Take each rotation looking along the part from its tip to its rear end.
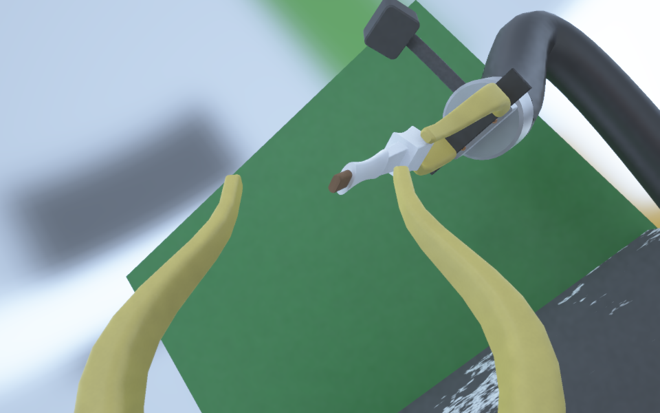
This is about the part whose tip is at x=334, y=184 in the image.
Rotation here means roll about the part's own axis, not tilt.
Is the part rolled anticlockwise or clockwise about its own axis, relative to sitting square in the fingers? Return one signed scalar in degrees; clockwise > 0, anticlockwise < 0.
-15
